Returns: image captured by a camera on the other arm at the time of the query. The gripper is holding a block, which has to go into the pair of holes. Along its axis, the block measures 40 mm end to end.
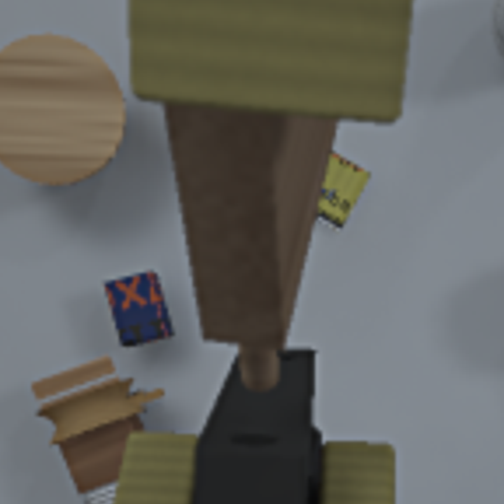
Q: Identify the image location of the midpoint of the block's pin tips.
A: (291, 258)
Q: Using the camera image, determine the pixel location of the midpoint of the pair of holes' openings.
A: (266, 390)
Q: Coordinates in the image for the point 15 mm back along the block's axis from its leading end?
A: (286, 157)
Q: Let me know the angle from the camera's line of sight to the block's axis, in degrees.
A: 45.8 degrees
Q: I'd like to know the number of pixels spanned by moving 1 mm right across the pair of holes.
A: 7.9
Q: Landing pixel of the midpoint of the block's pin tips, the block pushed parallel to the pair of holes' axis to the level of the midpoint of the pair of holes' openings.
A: (287, 389)
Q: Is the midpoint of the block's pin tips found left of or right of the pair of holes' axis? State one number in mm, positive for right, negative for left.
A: 2.6
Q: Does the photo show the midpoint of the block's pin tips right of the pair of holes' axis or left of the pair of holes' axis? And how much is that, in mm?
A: right, 2.6 mm
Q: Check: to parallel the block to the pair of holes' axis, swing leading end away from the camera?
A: no
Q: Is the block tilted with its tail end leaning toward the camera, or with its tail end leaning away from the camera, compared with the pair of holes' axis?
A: toward
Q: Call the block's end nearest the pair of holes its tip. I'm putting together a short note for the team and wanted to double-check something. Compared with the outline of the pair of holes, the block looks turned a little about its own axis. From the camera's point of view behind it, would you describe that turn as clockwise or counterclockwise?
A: Clockwise
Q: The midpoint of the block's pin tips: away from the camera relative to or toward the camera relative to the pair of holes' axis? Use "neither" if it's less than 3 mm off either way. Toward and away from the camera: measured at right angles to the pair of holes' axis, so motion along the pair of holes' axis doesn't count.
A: neither
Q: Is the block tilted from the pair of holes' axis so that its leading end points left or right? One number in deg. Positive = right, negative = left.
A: 3.5
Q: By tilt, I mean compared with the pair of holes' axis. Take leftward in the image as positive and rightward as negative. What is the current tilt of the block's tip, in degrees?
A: -3.5°
